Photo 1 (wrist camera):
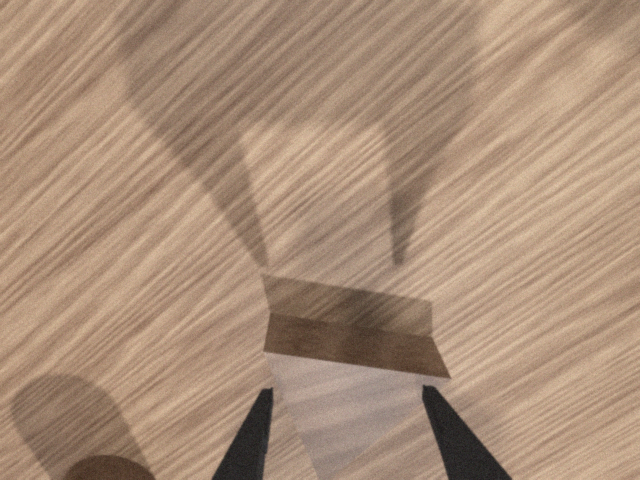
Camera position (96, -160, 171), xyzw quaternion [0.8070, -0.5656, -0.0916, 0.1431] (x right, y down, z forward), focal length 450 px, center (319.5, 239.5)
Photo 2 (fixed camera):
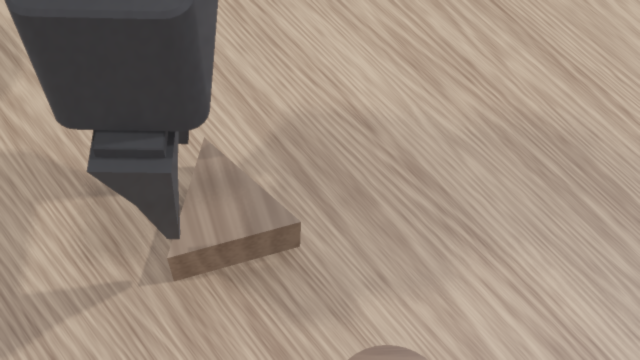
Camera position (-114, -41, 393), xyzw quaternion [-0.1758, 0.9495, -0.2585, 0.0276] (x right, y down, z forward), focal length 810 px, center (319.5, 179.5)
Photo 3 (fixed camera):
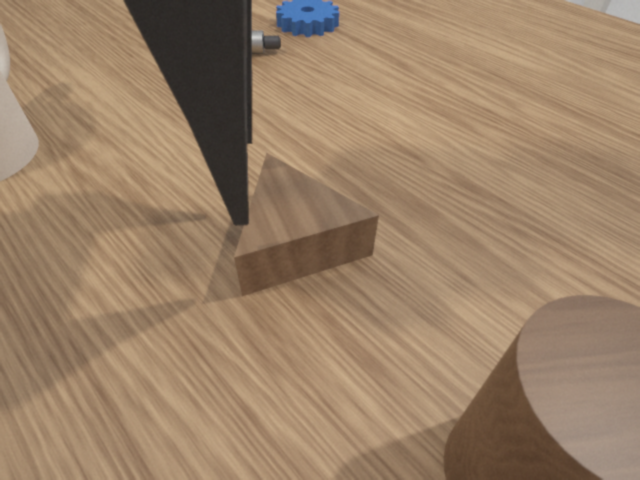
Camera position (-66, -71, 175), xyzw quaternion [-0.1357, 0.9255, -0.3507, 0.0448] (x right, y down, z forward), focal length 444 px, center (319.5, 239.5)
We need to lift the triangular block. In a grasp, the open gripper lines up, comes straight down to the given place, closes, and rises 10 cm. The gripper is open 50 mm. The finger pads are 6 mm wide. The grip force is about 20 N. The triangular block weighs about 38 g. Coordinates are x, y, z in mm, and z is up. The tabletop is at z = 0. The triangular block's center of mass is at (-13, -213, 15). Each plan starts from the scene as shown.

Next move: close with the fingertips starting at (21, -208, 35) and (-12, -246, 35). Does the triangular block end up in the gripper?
No.

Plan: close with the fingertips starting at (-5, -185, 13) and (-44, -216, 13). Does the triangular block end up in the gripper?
No
